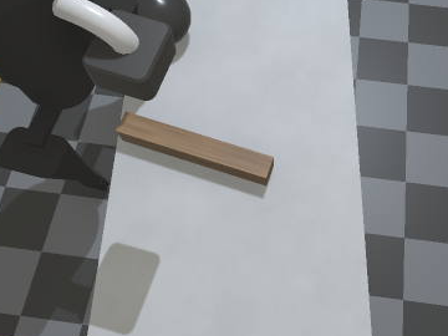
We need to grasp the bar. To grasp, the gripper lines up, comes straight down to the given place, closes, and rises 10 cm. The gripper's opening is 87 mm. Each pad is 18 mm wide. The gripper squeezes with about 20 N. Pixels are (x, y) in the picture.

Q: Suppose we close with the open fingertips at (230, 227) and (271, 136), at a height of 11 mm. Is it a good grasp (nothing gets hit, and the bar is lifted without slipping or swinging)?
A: Yes
